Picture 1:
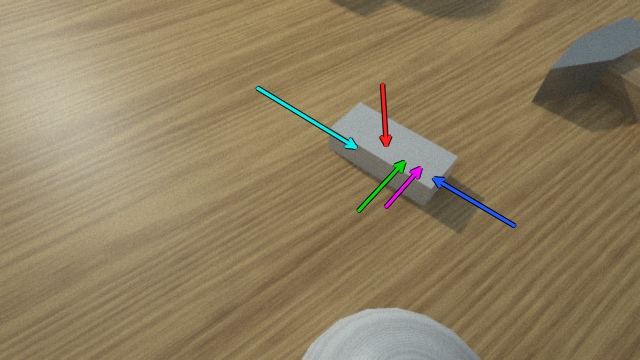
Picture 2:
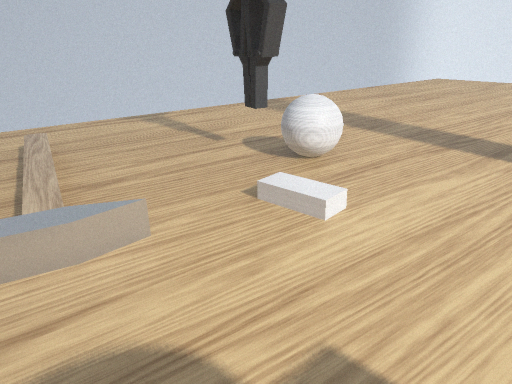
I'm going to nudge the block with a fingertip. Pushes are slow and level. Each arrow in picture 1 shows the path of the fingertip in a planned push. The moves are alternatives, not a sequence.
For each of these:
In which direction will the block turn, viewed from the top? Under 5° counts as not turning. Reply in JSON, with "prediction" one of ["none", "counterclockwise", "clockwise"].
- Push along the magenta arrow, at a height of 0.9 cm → {"prediction": "counterclockwise"}
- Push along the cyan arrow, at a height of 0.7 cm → {"prediction": "counterclockwise"}
